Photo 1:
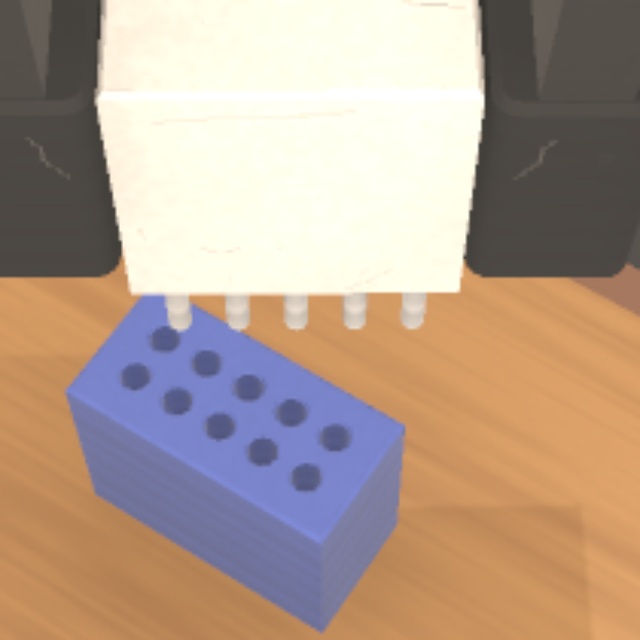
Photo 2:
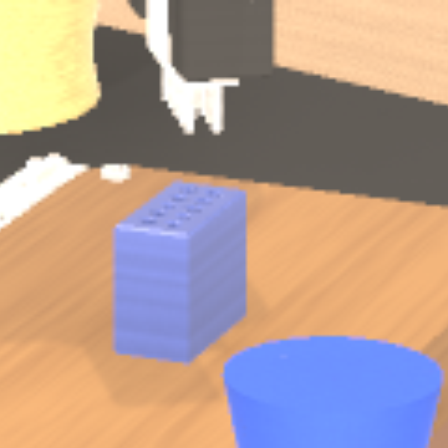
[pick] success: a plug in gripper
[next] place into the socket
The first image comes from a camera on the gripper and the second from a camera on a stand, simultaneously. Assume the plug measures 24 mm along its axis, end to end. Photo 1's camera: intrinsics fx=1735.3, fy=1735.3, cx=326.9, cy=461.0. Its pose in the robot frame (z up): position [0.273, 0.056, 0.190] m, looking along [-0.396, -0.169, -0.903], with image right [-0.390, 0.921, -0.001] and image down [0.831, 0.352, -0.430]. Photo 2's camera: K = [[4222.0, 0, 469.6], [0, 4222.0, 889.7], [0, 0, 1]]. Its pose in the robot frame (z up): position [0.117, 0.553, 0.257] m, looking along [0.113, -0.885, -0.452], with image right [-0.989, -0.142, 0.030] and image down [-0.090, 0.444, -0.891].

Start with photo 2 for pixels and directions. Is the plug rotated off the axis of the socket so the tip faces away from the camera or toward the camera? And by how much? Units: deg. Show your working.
Tip at [191, 114]
10 mm back along its center line: [192, 38]
If it were straight, that would be at [191, 38]
The difference has a component of 0.0 px toward the camera
At about 2.14 px/mm, that's 0.0 / 2.14 = 0.0 mm
Its upper end leans asin(0.0 / 10) = 0° that way
Final answer: 0 degrees
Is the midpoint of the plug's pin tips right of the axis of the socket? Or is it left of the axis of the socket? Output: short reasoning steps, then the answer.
Tip at [191, 114], socket at [181, 206]
Gap along the axis ≈ 13.7 mm
Pushed straight in, it lands at [191, 217]
Its miss has a component of 10.2 px right
Scale that way ≈ 7.67 px/mm
Offset = 10.2 / 7.67 = 1.3 mm
Final answer: right
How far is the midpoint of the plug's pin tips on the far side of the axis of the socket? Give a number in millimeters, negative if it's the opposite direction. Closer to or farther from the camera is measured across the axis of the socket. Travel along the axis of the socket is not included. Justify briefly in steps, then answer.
Photo 2: tip at [191, 114], socket at [181, 206]
Photo 1: tip at [296, 295], socket at [234, 405]
Let g be the gap along the axis, d the offset away from photo 2's camera, and s the offset to the right in photo 2
s ≈ 1.3 mm
In photo 2 it looks 11.7 mm out along the axis: 0.95 g + 0.31 d = 11.7
In photo 1 it looks 4.5 mm across the axis (right is positive): -0.95 d + 0.31 s = 4.5
Solving: g = 13.7 mm, d = -4.3 mm
Final answer: -4.3
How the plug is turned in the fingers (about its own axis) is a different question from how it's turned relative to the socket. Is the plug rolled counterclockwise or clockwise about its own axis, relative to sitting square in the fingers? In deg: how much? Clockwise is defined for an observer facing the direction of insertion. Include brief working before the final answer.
Across its tip, its midline runs from [173, 115] to [209, 114]
Square in the fingers, that would run from [173, 115] to [209, 114]
So it's rolled about 0°
Final answer: 0 degrees
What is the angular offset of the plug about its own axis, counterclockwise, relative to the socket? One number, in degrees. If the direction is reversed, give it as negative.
34
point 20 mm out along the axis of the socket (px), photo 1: [216, 245]
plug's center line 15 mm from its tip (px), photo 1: [292, 144]
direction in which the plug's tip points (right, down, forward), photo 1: [0.00, 0.45, 0.89]
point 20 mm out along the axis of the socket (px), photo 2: [181, 57]
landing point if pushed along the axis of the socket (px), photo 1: [299, 399]
